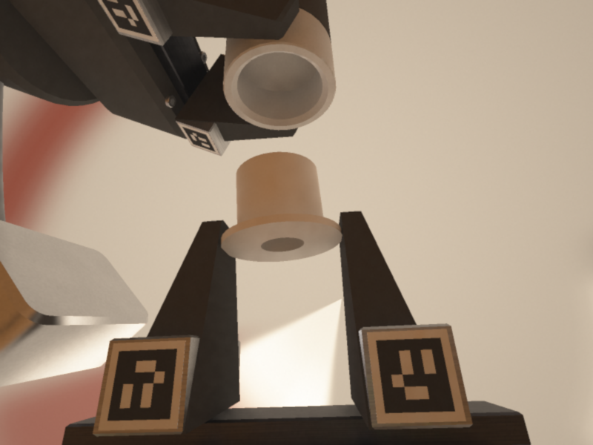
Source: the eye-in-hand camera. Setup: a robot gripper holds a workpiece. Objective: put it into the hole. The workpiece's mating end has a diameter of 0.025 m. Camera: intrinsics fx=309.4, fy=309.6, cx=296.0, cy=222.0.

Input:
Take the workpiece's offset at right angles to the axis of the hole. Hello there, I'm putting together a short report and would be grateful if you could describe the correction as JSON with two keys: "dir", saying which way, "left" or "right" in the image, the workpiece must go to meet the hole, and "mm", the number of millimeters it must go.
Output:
{"dir": "right", "mm": 1.6}
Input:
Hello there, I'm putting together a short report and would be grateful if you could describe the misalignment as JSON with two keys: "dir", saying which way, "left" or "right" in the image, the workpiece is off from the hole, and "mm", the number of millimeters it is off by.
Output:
{"dir": "left", "mm": 1.6}
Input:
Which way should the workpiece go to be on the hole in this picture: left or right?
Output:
right
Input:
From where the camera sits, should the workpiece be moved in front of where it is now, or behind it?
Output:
in front
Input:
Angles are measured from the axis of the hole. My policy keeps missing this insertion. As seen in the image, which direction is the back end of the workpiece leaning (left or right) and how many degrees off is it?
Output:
Right, 3.3 degrees
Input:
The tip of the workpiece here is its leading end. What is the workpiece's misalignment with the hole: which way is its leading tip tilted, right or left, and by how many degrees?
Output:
Left, 3.3 degrees
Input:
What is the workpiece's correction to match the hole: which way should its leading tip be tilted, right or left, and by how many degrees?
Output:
Right, 3.3 degrees
